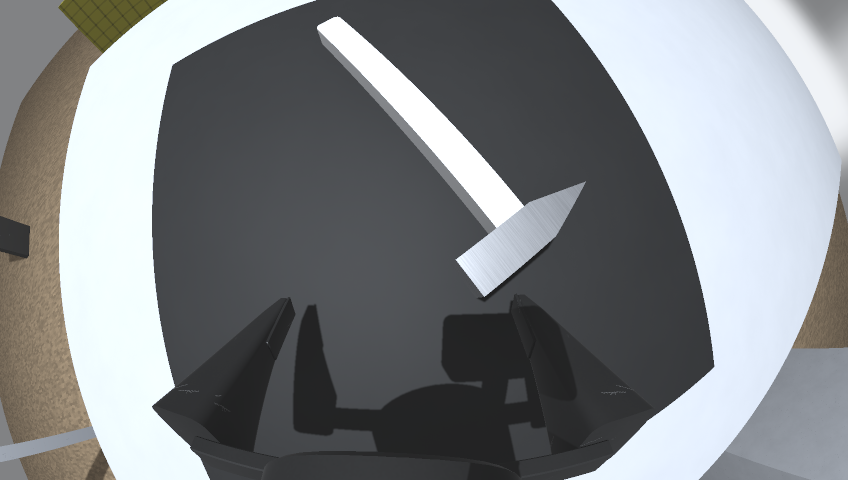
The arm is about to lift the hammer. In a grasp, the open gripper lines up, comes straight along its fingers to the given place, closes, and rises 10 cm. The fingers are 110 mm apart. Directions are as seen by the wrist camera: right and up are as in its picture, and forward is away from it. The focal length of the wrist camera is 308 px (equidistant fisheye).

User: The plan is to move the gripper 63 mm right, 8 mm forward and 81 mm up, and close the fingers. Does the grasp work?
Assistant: No

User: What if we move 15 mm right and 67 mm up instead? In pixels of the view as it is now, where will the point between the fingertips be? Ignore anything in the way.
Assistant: [430, 167]

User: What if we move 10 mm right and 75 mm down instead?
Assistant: [422, 435]

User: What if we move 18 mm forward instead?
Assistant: [403, 299]

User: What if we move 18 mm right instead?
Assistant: [437, 307]
